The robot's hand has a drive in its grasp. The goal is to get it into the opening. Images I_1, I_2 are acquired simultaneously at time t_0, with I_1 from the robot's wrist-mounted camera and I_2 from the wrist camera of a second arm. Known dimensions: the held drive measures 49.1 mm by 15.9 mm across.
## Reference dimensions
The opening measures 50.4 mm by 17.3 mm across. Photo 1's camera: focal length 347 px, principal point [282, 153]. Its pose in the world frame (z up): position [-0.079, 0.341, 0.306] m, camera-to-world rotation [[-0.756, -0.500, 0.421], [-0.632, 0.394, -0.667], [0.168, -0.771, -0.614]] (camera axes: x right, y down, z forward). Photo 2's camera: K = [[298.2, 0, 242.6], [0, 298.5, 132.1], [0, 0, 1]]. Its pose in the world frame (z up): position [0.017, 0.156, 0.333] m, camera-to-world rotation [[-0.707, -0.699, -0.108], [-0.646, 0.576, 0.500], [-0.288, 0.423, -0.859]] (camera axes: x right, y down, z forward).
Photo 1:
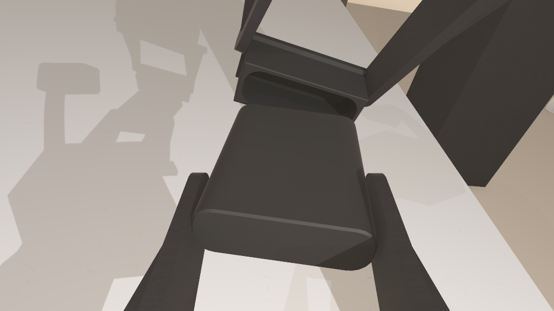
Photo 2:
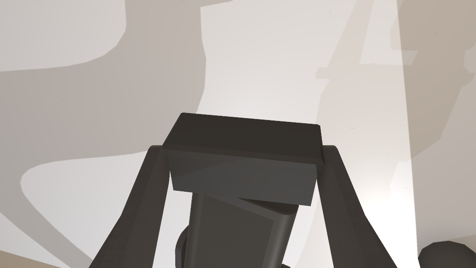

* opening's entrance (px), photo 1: [300, 101]
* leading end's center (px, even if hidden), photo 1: [296, 126]
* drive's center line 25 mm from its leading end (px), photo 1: [292, 159]
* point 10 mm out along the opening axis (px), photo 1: [300, 116]
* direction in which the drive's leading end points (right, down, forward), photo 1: [0.09, -0.54, 0.84]
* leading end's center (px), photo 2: [245, 188]
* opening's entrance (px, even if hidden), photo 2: [243, 180]
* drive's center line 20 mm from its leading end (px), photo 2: [238, 222]
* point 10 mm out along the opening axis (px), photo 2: [243, 196]
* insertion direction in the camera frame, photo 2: [0.02, -0.81, -0.58]
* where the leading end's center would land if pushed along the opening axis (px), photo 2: [246, 171]
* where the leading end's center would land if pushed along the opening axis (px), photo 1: [296, 110]

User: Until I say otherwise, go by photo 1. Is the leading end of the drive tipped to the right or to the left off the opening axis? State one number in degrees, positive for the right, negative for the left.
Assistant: +2.4

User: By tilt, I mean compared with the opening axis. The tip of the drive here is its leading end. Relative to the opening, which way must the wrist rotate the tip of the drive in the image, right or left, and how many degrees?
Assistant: Left, 2.4 degrees

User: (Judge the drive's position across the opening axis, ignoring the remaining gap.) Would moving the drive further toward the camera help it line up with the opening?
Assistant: Yes

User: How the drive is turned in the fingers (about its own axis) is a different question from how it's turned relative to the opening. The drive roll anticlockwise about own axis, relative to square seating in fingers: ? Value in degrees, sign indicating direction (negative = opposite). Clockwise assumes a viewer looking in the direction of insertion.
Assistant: -6.3

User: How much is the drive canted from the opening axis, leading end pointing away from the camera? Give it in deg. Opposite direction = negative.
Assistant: +14.0

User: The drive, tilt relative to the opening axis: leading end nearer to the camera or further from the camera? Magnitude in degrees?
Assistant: 14.0 degrees further

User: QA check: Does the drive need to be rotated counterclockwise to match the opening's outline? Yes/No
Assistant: No

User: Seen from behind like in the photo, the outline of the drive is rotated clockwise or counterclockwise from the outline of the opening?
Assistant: counterclockwise

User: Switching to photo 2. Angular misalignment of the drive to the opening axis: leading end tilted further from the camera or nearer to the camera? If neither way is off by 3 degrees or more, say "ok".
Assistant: further

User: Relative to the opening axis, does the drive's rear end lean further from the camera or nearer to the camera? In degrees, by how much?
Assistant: 11.6 degrees nearer
